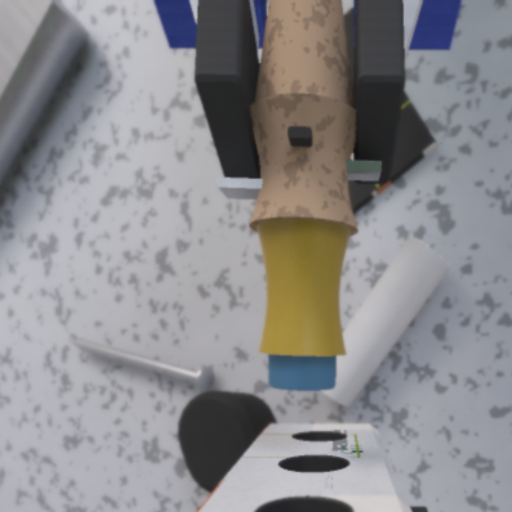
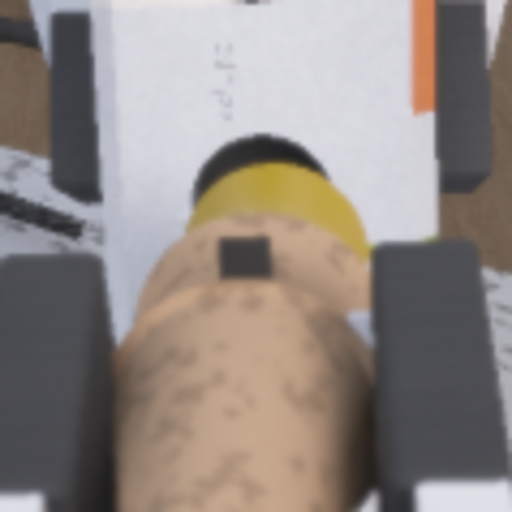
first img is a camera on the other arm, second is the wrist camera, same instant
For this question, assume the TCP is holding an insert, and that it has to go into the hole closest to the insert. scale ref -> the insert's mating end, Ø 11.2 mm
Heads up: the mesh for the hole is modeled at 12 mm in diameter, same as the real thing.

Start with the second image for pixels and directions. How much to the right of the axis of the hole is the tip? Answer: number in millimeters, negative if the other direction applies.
1.6

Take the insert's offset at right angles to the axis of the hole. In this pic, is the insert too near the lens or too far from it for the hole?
Too near

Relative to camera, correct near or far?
Far

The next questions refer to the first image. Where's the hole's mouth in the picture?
(314, 463)

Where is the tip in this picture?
(302, 386)

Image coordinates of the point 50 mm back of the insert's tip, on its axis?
(306, 22)

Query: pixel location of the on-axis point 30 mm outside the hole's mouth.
(311, 282)

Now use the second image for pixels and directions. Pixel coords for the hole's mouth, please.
(262, 203)

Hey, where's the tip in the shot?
(278, 235)

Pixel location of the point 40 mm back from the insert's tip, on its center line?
(242, 433)

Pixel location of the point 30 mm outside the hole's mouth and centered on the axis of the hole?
(250, 320)

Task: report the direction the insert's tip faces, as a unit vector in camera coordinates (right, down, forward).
[0.07, -0.21, 0.98]

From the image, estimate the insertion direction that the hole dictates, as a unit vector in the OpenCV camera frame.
[0.04, -0.22, 0.97]

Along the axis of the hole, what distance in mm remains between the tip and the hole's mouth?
13.4 mm

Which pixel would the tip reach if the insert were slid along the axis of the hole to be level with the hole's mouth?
(281, 191)

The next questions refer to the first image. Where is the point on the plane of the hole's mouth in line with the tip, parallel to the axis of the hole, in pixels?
(304, 464)

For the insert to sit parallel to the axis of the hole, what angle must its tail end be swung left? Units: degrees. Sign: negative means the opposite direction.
2
